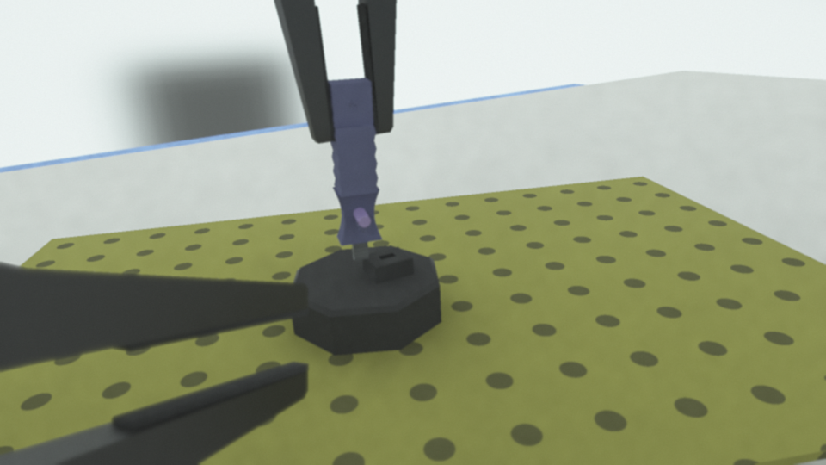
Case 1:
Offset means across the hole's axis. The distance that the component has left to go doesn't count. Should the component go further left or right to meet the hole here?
right

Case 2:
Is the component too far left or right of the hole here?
left

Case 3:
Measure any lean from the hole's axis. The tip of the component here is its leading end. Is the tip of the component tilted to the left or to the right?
The tip is tilted to the left.

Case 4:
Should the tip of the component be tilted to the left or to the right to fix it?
The tip should be tilted to the right.

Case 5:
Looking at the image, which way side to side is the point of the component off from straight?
Left

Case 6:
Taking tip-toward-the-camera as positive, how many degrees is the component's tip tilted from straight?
-4 degrees

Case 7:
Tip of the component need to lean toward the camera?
Yes

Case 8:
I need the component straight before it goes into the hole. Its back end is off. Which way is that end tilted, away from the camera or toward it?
Toward the camera.
